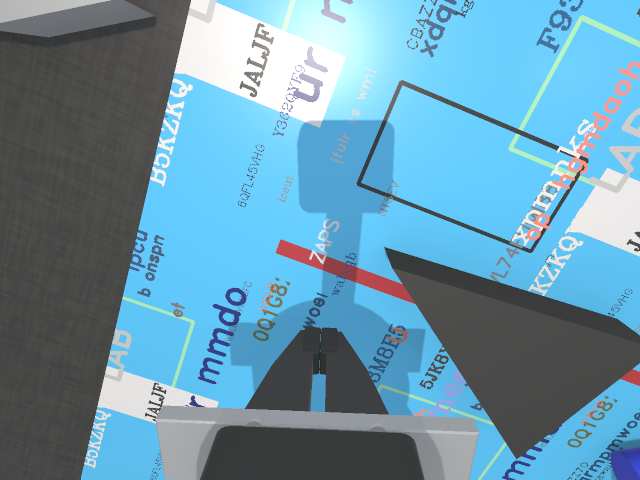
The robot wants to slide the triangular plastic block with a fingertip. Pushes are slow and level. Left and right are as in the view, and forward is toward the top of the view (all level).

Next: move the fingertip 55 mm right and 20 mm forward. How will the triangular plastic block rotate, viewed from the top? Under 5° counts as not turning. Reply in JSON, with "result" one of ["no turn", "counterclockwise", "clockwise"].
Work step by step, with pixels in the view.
The push goes from (320, 337) to (453, 298).
In the view, it goes mostly right.
The center of mass is at (511, 348). Projected to the push's height, it's at (516, 353).
The push's line passes above the center of mass.
Pushing right, above the center of mass, turns it clockwise.
Answer: {"result": "clockwise"}

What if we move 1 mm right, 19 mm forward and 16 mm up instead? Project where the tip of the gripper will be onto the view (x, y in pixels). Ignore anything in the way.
(322, 318)
